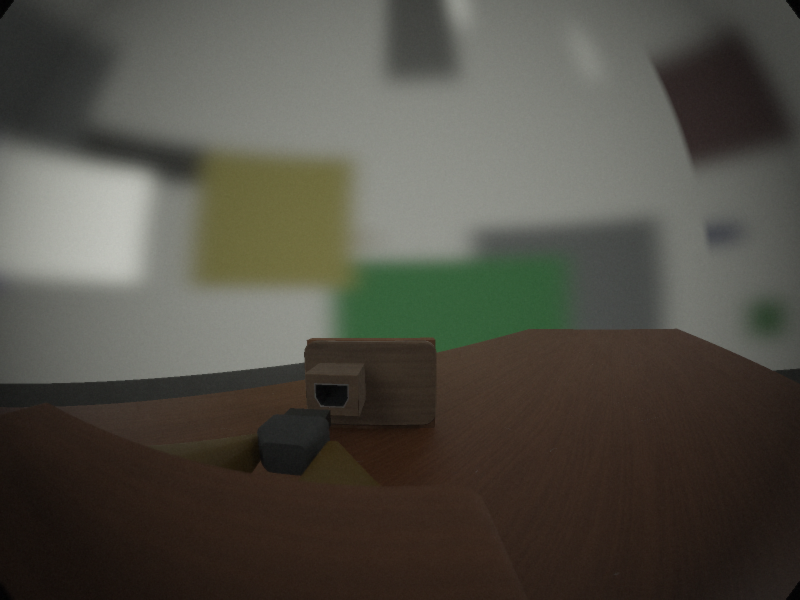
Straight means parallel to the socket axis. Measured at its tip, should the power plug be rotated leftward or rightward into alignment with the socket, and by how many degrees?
Rightward, 3°
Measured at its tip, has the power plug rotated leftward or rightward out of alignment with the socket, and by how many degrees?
Leftward, 3°
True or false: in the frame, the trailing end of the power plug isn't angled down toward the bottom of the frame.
True
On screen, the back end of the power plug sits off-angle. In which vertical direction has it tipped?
Up
